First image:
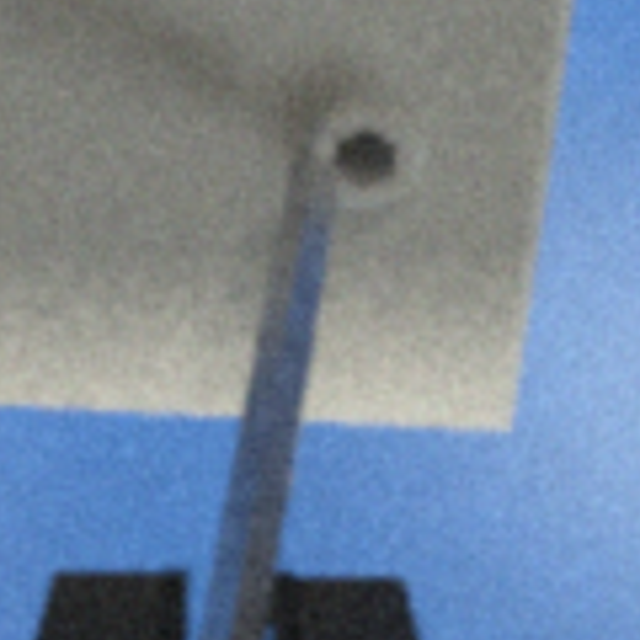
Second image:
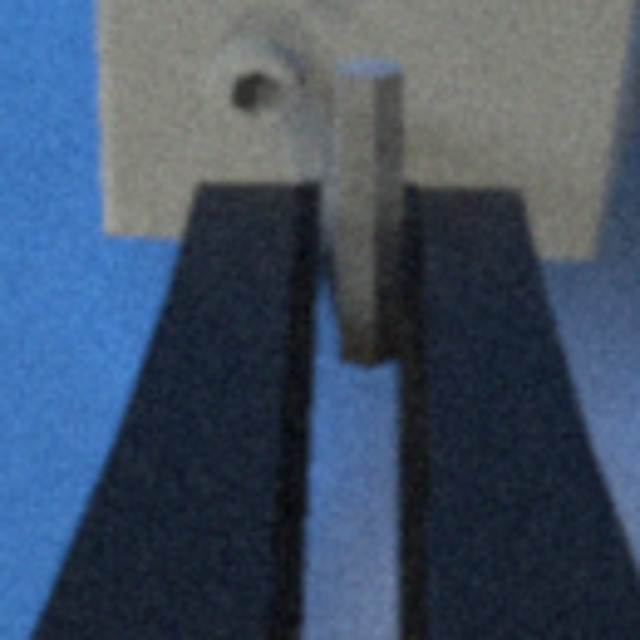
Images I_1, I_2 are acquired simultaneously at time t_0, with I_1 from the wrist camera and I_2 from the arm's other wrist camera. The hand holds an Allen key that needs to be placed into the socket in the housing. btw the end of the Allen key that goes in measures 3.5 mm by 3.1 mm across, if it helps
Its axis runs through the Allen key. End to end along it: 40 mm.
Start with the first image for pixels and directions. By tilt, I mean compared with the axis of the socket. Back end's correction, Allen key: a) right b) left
a
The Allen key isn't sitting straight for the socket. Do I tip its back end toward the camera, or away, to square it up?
Toward
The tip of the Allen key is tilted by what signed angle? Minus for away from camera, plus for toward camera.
+17.9°
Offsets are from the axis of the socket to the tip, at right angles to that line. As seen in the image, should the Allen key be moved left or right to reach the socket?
Right
